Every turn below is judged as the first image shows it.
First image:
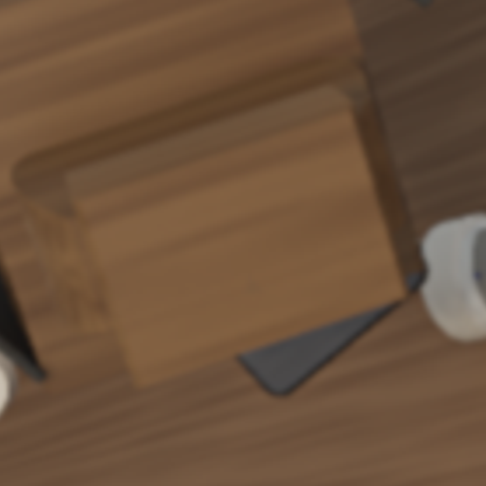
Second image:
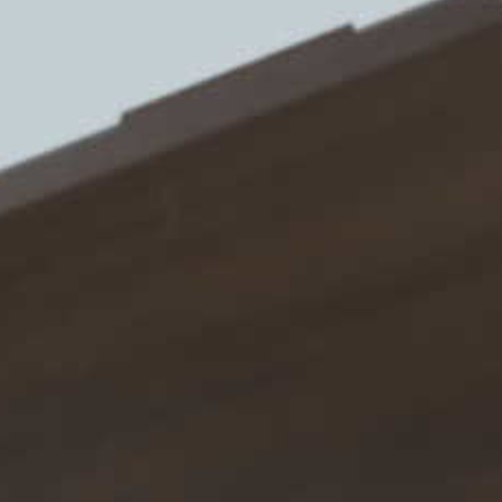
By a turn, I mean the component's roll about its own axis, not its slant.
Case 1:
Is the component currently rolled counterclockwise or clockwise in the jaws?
Clockwise

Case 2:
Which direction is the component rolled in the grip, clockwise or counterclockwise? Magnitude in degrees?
27° clockwise

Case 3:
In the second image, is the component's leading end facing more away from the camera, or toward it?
Away
